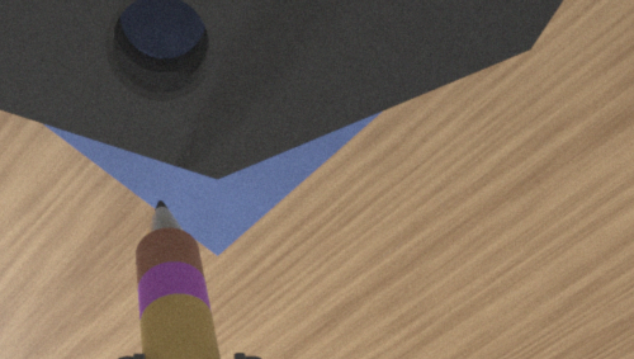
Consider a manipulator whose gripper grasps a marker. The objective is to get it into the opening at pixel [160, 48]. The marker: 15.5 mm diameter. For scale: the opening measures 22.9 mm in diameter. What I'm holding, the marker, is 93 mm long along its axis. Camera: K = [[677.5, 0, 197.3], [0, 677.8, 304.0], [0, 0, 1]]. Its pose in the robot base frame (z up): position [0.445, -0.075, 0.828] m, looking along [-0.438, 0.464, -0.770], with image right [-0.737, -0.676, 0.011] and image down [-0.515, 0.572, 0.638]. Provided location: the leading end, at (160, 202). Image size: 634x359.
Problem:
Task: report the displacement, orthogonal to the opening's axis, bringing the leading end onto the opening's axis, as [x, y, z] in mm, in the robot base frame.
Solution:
[26.3, -30.6, 0.0]
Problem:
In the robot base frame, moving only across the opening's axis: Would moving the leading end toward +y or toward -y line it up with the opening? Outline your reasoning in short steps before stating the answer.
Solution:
Move to the right ≈ -2.8 mm, along [-0.80, -0.60, 0.00]
Move away from the viewer ≈ -40.2 mm, along [-0.60, 0.80, 0.00]
y: -2.8 × -0.6 + -40.2 × 0.8 = -30.5 mm
Answer: -y
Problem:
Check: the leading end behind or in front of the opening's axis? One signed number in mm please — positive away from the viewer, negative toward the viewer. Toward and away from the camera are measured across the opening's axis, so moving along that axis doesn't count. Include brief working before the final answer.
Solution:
Leading end at (160, 202), opening at (160, 48)
Gap along the axis ≈ 2.4 mm
Pushed straight in, it lands at (160, 198)
Its miss has a component of 148.4 px away from the viewer
Scale that way ≈ 3.69 px/mm
Offset = 148.4 / 3.69 = 40.2 mm
Answer: 40.2
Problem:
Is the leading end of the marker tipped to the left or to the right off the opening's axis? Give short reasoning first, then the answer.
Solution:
Leading end at (160, 202)
50 mm back along its center line: (176, 324)
If it were straight, that would be at (153, 325)
The difference has a component of 23.2 px to the right
At about 4.7 px/mm, that's 23.2 / 4.7 = 4.9 mm
Its back end leans asin(4.9 / 50) = 6° that way, so its leading end points to the left
Answer: left
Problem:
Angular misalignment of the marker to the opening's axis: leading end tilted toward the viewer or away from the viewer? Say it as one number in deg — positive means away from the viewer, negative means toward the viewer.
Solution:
1
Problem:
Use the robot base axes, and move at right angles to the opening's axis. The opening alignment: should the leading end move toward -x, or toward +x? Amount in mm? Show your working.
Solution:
Move to the right ≈ -2.8 mm, along [-0.80, -0.60, 0.00]
Move away from the viewer ≈ -40.2 mm, along [-0.60, 0.80, 0.00]
x: -2.8 × -0.8 + -40.2 × -0.6 = 26.4 mm
Answer: 26.4 mm +x
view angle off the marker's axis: 31°
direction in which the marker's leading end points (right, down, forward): [-0.11, -0.63, 0.77]
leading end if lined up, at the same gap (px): (160, 51)
